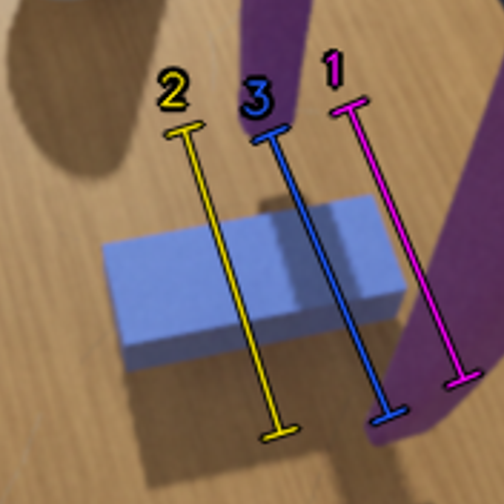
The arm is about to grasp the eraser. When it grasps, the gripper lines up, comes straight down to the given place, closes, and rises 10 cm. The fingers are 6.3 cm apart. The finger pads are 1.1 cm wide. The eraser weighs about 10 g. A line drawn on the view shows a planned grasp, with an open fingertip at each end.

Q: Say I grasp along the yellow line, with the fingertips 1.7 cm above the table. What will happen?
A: The fingers miss it, and close on air.
